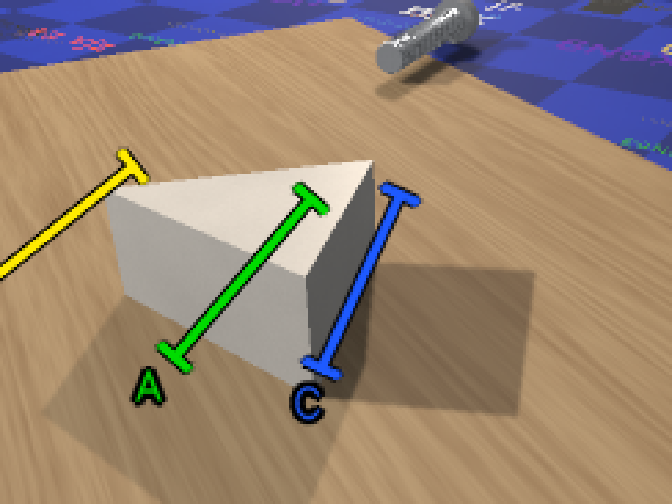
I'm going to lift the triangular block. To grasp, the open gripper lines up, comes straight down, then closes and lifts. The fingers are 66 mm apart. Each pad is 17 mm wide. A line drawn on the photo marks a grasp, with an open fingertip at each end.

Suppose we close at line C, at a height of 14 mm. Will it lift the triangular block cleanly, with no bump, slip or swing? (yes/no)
yes
